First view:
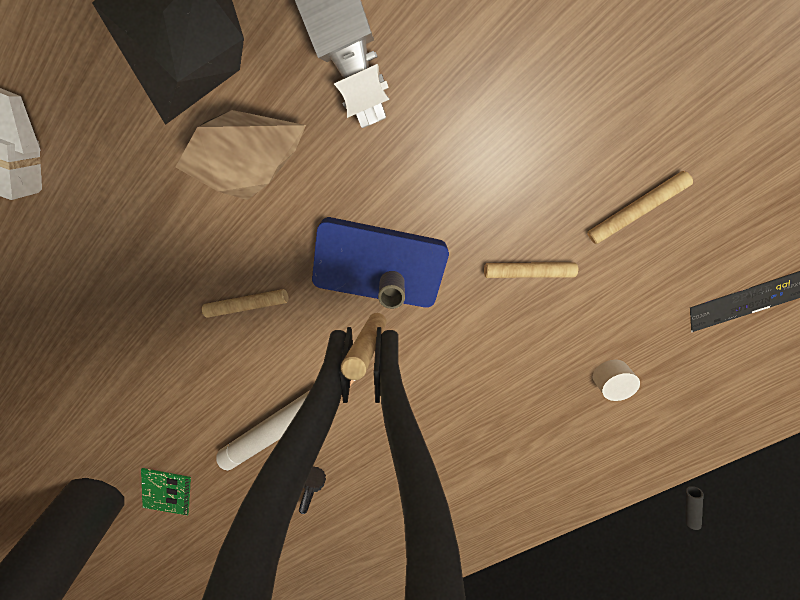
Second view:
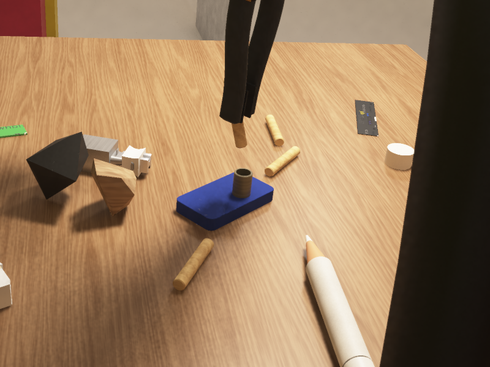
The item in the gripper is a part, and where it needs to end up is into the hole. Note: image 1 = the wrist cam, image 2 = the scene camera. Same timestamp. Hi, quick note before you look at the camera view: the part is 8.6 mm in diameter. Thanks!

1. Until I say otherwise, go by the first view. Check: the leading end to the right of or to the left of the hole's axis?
left

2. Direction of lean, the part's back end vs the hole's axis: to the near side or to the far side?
near side

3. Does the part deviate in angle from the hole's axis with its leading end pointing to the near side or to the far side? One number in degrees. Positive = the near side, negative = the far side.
-13

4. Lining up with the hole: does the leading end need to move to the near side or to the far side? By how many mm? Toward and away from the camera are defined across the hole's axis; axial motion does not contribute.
far side, 0.1 mm

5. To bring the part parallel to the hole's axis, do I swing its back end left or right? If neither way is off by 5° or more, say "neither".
right

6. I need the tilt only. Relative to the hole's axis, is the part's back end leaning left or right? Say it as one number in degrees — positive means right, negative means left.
-7
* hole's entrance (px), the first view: (391,297)
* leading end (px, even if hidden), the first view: (377,321)
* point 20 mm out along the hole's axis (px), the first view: (390,317)
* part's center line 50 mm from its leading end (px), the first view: (354,367)
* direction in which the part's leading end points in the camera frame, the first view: [0.10, -0.28, 0.96]
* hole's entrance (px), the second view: (243,172)
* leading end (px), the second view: (241,145)
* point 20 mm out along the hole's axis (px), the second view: (246,148)
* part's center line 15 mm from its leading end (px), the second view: (238,127)
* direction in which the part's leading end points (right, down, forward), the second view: [0.16, 0.88, 0.46]
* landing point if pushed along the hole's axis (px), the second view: (238,175)
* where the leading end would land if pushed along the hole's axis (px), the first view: (379,296)

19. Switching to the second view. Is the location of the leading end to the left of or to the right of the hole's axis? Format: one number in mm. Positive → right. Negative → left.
-3.3
